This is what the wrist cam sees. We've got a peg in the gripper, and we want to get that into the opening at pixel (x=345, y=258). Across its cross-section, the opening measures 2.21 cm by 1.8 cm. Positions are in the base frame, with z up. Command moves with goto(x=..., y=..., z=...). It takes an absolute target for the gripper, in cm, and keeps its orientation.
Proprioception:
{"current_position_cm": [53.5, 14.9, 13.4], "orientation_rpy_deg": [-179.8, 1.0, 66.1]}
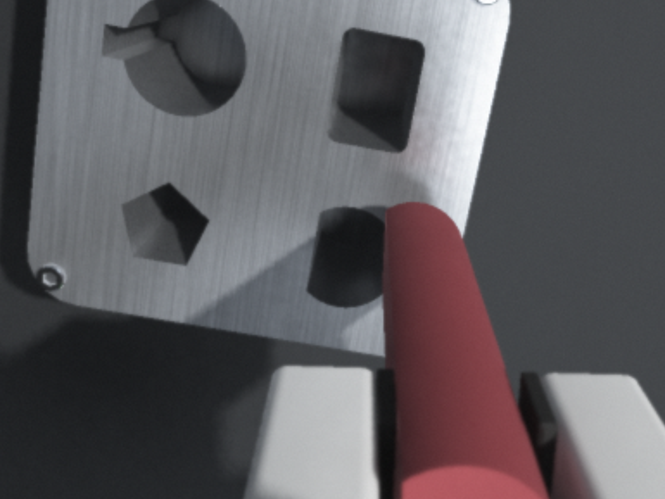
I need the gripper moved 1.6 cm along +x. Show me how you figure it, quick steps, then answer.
Now at [53.5, 14.9, 13.4]
Move by [1.6, 0.0, 0.0]
x: 53.5 + 1.6 = 55.1
y: 14.9 + 0.0 = 14.9
z: 13.4 + 0.0 = 13.4
So: goto(x=55.1, y=14.9, z=13.4)
